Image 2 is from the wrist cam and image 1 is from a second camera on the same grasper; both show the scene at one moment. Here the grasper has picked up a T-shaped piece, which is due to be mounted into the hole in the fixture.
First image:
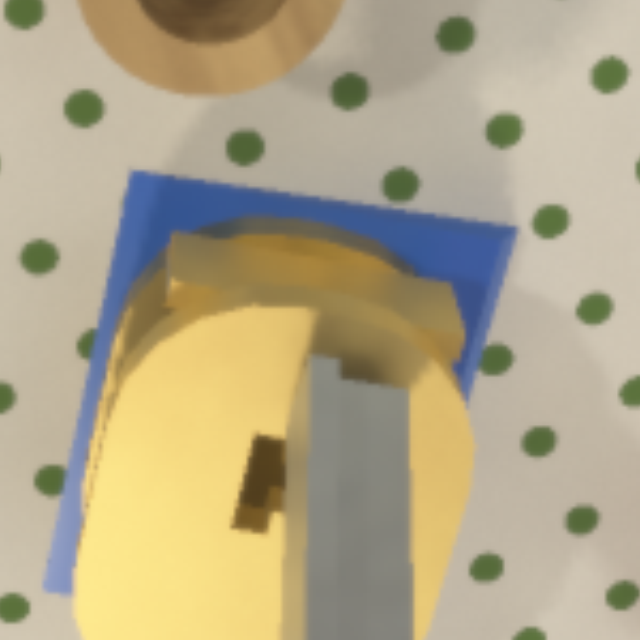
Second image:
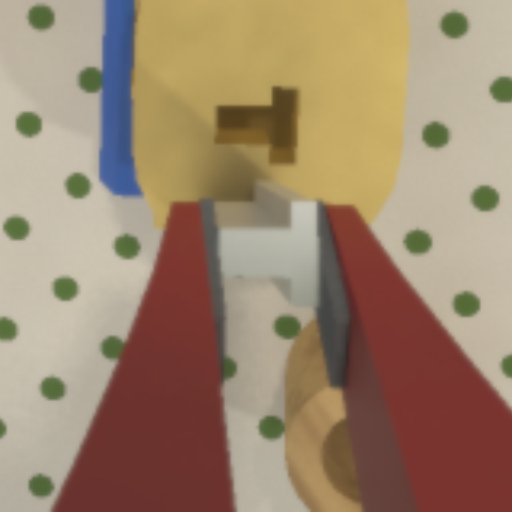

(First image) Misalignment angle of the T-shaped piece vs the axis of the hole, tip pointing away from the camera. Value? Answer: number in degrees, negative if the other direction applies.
-23.1
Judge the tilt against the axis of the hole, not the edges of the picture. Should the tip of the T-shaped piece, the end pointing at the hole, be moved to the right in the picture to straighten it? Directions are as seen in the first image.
No
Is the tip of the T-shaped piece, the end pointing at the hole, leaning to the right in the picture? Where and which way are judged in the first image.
Yes
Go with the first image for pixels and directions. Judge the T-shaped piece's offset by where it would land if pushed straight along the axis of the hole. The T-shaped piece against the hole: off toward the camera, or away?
toward the camera
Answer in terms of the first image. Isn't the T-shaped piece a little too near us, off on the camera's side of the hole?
Yes
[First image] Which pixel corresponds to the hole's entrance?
[297, 491]
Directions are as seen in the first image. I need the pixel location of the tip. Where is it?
[350, 395]
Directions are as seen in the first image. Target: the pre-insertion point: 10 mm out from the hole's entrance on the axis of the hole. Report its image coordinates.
[302, 547]
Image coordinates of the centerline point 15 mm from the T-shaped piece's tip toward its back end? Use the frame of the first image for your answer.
[350, 527]
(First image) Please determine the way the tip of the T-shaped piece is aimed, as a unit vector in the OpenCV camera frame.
[0.07, -0.70, 0.71]
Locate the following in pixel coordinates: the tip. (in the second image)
[237, 220]
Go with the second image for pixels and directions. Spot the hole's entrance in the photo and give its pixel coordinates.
[256, 125]
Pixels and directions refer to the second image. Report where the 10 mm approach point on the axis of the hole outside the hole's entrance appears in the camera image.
[263, 158]
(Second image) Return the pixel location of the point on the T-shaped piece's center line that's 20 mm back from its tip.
[248, 231]
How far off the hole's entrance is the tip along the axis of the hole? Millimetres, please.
2 mm
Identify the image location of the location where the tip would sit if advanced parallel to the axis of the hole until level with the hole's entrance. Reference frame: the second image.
[236, 212]
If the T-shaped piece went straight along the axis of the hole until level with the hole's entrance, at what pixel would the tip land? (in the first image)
[348, 384]
